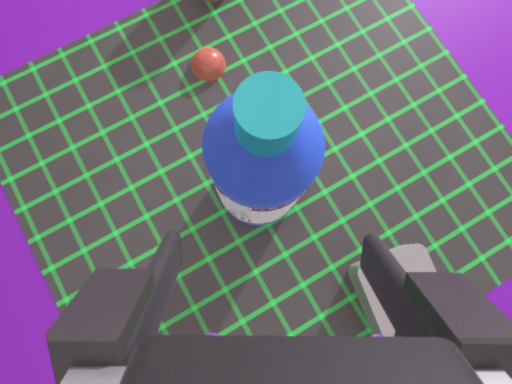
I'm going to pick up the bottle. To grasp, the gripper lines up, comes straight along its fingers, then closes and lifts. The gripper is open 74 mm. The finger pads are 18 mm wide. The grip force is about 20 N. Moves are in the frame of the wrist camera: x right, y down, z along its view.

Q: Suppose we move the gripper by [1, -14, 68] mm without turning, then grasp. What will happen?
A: It slips out as the fingers close.
